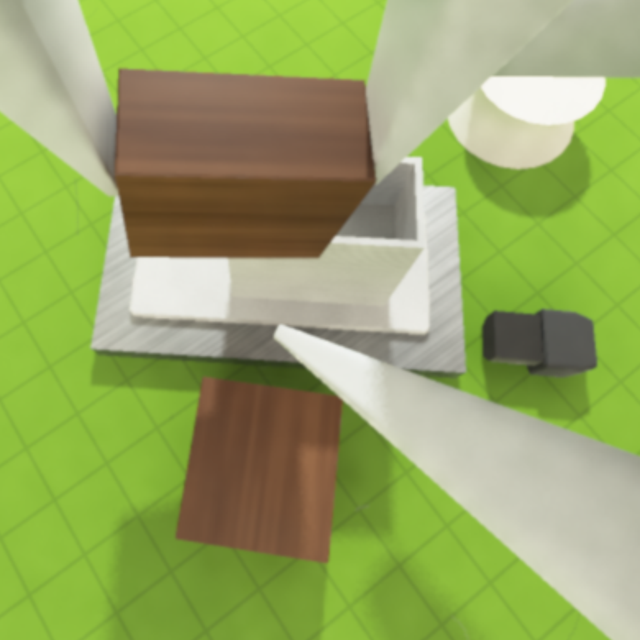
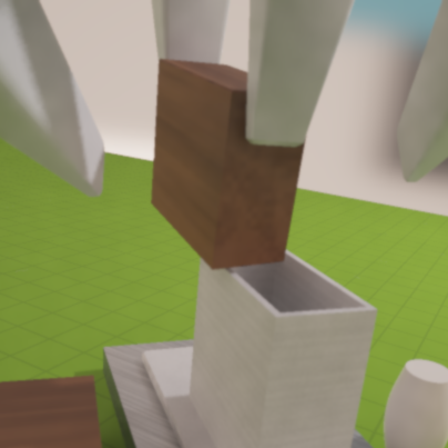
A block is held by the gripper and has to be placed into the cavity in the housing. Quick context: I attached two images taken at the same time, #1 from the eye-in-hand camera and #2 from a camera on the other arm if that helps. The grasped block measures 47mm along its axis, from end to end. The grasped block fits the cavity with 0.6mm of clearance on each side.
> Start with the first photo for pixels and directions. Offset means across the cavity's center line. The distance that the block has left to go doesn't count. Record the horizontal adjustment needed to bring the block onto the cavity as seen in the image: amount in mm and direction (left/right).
27 mm right

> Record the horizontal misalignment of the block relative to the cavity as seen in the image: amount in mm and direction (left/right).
27 mm left

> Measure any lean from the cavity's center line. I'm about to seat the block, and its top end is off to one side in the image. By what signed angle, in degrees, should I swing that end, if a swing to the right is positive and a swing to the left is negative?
-8°

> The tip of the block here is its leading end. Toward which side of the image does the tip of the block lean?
Left

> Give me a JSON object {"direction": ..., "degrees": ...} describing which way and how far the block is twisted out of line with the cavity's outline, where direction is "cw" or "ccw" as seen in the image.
{"direction": "ccw", "degrees": 6}

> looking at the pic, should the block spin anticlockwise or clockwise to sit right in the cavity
clockwise

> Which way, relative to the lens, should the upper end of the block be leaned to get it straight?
Away from the lens

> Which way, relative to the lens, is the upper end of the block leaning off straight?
Toward the lens

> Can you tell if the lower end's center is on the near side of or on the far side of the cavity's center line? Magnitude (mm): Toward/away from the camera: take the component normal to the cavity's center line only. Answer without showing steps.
near side, 11 mm

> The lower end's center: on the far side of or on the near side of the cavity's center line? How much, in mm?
near side, 11 mm
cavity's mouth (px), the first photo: (325, 196)
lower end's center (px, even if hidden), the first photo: (225, 218)
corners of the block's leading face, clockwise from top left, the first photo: (133, 178), (310, 182), (316, 257), (132, 256)
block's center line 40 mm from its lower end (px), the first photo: (243, 141)
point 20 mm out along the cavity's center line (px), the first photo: (334, 158)
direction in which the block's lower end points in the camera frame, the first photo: [-0.13, 0.30, 0.95]
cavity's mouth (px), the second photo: (278, 274)
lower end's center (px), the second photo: (212, 231)
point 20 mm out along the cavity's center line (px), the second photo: (288, 204)
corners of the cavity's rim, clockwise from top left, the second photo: (208, 248), (278, 247), (366, 307), (279, 313)
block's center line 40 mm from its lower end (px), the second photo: (226, 99)
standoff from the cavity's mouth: 5 mm
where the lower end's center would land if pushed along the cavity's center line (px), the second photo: (210, 246)
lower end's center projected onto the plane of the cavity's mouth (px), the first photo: (226, 226)
